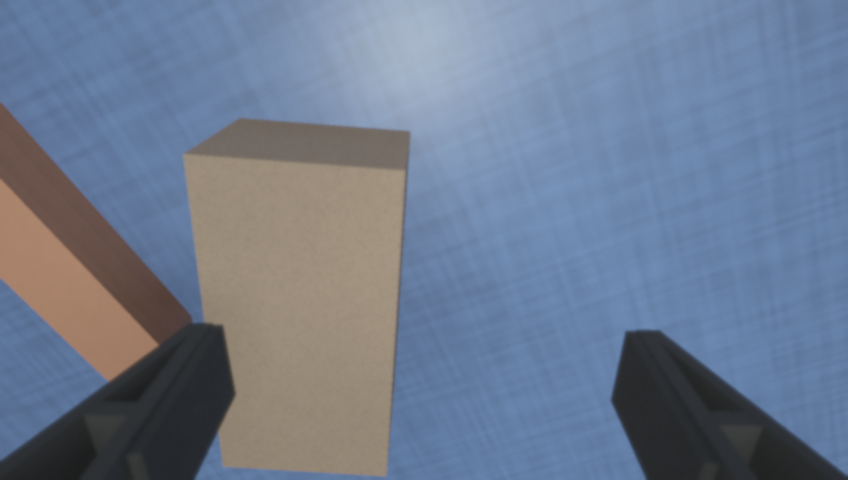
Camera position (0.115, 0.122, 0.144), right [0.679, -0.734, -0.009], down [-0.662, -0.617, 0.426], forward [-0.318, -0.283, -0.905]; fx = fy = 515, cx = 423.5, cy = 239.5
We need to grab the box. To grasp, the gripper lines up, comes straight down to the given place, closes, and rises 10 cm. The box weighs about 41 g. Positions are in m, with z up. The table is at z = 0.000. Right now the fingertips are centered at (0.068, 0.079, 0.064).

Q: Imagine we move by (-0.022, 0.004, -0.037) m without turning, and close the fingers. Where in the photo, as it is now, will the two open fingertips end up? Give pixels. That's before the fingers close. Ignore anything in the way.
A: (222, 311) and (499, 315)

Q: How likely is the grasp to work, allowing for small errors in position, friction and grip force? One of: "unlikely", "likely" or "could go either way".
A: could go either way

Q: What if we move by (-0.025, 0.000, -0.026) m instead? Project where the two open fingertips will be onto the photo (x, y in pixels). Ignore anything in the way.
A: (212, 351) and (506, 356)

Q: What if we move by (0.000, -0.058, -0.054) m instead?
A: (440, 352) and (675, 356)
